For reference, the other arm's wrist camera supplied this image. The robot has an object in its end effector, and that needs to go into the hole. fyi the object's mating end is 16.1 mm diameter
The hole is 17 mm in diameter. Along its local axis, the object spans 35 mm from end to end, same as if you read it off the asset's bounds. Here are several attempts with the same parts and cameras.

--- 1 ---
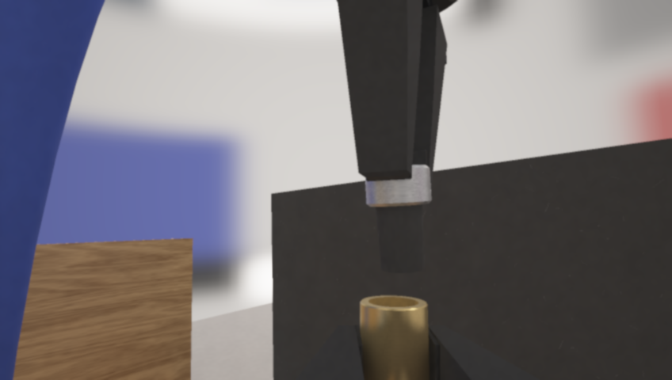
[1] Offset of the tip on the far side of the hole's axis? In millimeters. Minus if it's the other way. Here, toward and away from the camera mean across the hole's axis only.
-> 2.9

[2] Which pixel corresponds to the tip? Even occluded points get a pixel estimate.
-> [402, 268]

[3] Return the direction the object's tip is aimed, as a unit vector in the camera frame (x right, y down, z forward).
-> [0.06, 1.00, -0.01]

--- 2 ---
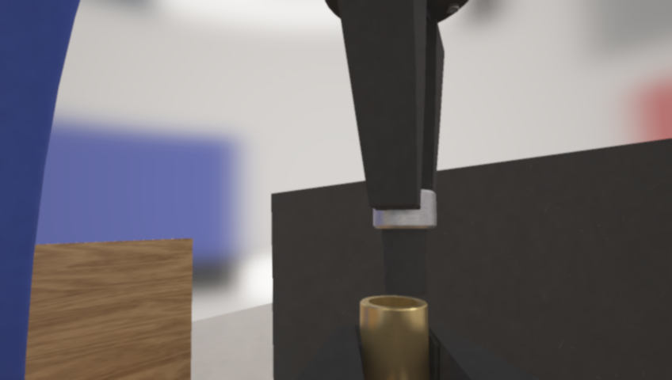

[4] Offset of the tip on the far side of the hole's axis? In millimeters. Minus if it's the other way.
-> 4.9

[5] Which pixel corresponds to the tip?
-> [406, 291]

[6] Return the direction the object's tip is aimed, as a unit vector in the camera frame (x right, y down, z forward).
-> [0.00, 0.99, -0.11]

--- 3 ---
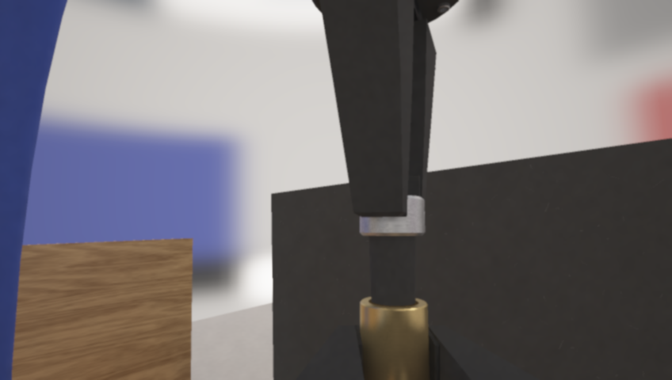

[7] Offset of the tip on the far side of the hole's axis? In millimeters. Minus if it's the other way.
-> 0.0

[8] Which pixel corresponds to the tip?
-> [393, 301]

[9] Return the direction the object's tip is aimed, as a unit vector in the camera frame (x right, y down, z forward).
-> [0.00, 0.99, -0.11]

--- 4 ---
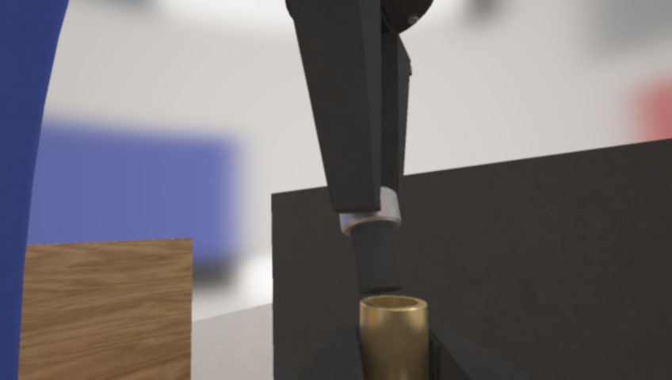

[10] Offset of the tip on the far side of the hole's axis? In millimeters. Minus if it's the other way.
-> 0.8

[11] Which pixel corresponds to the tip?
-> [380, 290]

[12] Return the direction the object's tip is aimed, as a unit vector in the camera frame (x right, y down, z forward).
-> [0.10, 0.91, -0.41]

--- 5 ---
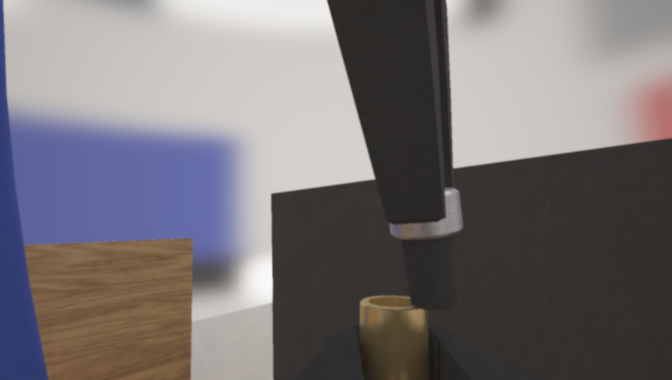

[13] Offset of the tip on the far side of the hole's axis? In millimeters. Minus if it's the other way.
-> -4.2

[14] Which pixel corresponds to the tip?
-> [434, 300]

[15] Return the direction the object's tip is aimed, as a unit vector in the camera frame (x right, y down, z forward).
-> [0.13, 0.99, 0.04]

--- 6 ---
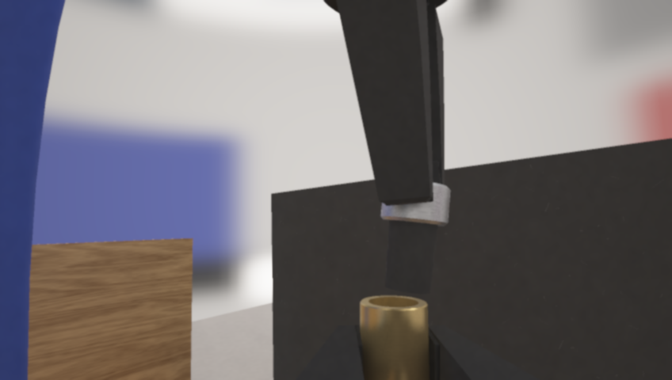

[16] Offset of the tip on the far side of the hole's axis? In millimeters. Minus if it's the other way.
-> -1.5

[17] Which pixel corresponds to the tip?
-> [407, 289]

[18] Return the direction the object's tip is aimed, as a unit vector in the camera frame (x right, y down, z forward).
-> [-0.11, 0.99, -0.10]

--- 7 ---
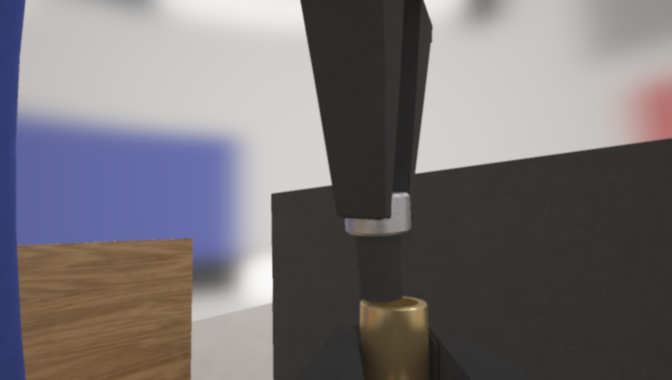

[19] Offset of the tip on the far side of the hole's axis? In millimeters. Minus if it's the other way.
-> 1.7

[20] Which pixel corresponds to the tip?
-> [380, 295]

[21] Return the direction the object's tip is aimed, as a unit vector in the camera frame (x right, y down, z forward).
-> [0.05, 1.00, 0.02]

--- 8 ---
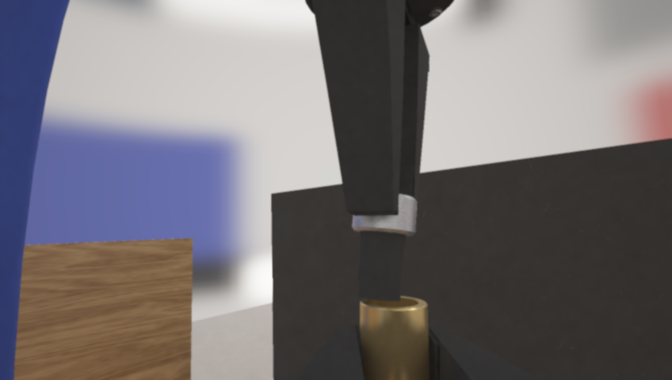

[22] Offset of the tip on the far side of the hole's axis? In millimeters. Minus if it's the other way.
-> 1.3

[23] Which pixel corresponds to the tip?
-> [378, 297]

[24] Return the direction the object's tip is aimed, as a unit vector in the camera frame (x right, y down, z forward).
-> [-0.09, 0.98, -0.17]
